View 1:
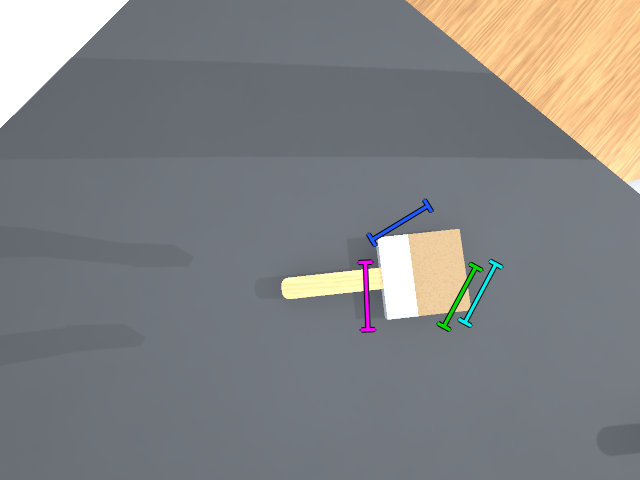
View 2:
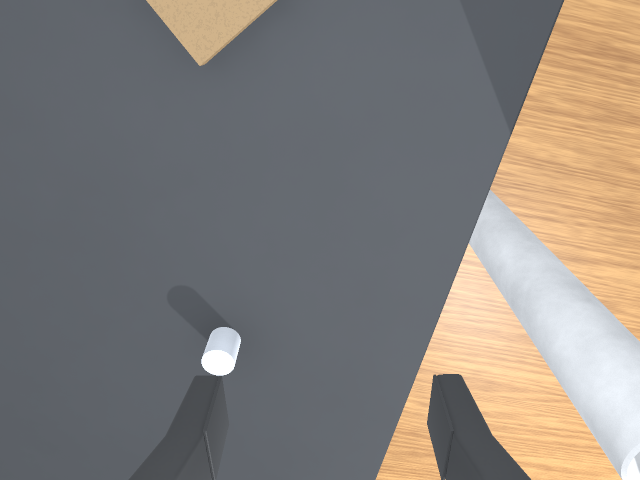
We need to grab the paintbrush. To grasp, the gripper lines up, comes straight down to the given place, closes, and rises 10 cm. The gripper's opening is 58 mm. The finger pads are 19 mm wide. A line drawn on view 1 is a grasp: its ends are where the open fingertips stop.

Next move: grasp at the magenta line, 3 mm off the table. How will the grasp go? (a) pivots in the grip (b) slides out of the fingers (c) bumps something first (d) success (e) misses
d
